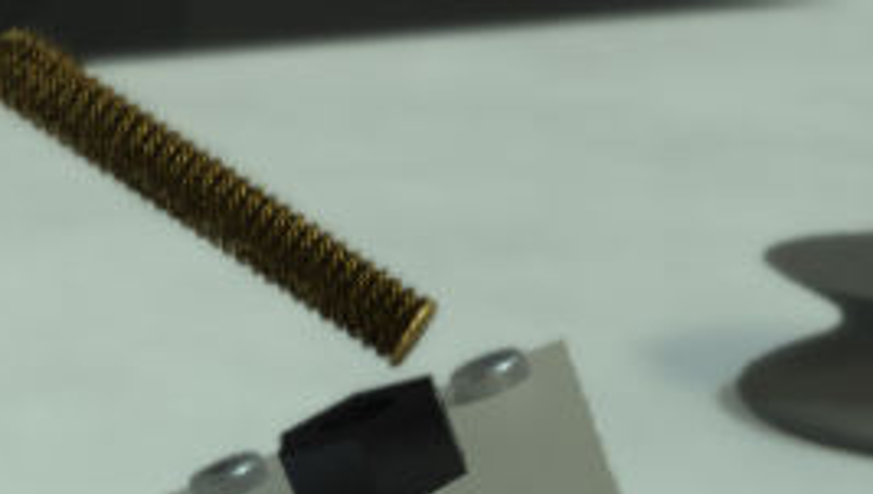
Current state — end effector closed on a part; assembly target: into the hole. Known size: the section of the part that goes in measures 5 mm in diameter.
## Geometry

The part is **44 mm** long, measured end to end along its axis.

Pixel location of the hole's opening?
x=356, y=415
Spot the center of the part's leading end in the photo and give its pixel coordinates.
x=417, y=336
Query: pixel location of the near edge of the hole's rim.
x=359, y=424
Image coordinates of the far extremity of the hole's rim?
x=352, y=406
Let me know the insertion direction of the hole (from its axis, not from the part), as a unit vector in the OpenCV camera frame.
[0.39, 0.87, 0.30]
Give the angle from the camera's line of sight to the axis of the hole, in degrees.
77
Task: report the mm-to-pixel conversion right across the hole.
16.1
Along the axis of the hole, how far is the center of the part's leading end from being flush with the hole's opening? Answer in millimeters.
4.2 mm
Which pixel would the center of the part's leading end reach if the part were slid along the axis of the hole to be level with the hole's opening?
x=441, y=399
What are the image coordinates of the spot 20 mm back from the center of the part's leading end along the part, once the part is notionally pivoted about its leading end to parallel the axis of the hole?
x=293, y=26
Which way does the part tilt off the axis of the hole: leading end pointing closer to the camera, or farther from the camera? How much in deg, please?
22° closer
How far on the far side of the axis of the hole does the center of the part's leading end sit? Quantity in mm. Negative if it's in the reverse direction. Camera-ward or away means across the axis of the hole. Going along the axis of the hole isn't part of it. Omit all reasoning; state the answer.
-4.7
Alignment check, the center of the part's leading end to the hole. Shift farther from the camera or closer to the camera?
Farther
